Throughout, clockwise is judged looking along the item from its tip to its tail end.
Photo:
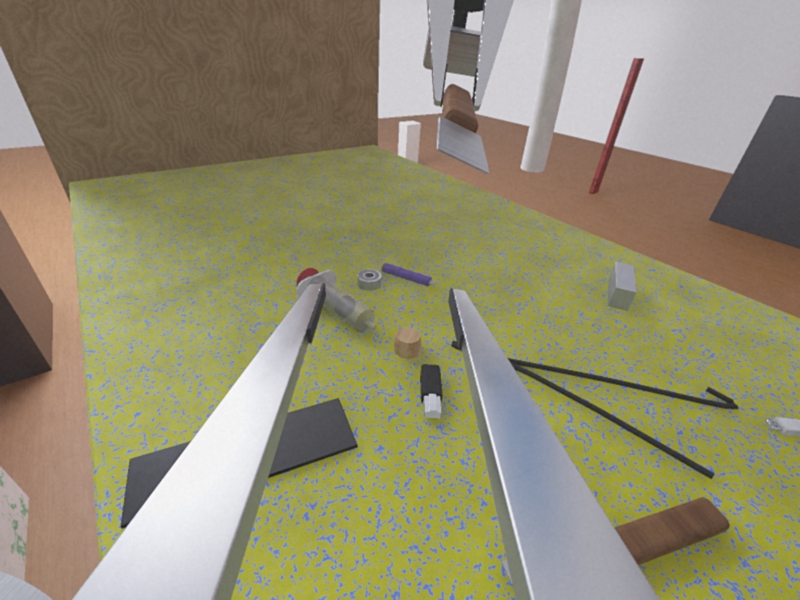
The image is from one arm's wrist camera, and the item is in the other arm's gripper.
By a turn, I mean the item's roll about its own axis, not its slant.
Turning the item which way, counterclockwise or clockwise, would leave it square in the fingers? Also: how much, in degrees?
counterclockwise, 18°
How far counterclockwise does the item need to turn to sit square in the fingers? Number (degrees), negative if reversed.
18
